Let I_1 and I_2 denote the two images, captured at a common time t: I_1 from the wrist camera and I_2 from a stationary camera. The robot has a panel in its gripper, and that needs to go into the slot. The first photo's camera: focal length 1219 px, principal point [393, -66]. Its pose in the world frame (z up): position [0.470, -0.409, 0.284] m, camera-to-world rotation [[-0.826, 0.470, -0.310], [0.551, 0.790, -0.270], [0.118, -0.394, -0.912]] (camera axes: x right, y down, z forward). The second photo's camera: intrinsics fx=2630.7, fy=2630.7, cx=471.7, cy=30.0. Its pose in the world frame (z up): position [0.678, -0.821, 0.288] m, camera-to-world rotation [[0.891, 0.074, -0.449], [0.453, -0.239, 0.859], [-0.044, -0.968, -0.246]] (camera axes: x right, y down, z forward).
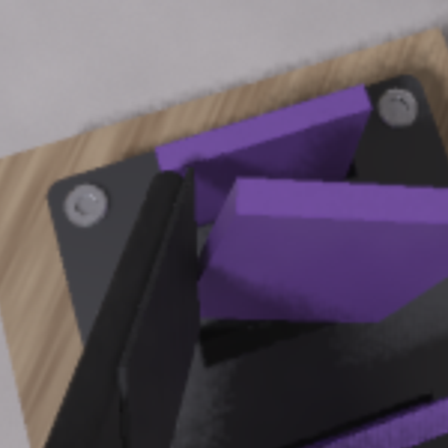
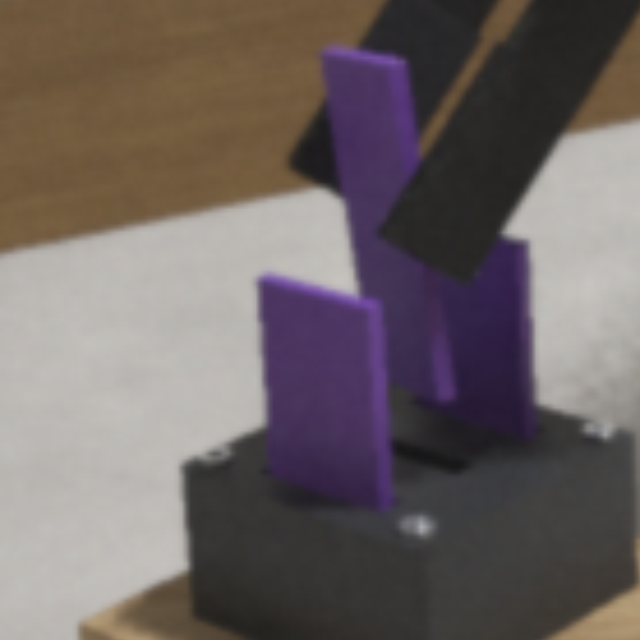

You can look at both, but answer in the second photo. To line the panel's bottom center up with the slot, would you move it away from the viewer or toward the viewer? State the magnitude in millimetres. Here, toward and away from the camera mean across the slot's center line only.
3 mm away
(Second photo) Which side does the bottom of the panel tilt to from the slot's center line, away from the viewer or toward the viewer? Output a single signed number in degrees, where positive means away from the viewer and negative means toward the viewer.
-5
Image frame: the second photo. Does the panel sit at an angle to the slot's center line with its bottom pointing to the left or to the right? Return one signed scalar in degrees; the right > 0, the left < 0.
+6
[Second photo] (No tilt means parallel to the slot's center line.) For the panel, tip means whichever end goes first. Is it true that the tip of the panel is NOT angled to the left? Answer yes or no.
yes
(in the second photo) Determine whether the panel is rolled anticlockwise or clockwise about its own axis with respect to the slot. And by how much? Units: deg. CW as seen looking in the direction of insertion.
19 degrees clockwise
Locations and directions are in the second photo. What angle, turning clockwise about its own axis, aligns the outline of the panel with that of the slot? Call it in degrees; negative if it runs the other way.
-19
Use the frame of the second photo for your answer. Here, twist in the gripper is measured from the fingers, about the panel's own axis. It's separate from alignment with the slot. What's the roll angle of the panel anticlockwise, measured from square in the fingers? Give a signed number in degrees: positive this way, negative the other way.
0
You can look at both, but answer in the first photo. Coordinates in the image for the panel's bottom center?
[280, 307]
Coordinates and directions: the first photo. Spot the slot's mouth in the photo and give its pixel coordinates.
[298, 313]
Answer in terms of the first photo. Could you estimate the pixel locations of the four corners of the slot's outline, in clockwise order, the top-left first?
[195, 328], [386, 262], [398, 299], [206, 366]
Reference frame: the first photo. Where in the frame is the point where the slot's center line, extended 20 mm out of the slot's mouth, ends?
[305, 297]
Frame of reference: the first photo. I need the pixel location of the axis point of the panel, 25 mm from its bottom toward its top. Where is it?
[312, 274]
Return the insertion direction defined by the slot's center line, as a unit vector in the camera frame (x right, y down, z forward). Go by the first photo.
[-0.12, 0.39, 0.91]
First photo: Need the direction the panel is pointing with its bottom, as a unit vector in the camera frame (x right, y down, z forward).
[-0.24, 0.43, 0.87]
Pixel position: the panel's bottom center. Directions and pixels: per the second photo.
[412, 386]
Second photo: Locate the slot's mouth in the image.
[405, 449]
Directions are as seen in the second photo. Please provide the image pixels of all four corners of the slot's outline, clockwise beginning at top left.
[336, 436], [357, 426], [476, 463], [455, 474]
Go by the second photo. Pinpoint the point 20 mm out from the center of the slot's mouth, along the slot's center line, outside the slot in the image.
[399, 349]
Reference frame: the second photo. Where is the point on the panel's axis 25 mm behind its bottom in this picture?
[392, 256]
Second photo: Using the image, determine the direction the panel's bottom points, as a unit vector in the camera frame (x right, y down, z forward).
[0.14, 0.98, 0.16]
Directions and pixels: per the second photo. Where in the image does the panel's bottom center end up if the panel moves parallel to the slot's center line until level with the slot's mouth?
[416, 454]
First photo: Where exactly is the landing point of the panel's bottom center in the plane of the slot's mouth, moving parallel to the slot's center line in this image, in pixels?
[277, 317]
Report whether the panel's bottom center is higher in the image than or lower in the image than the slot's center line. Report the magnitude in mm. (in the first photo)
1 mm lower
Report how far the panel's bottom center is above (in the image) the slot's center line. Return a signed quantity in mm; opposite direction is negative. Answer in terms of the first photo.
-1
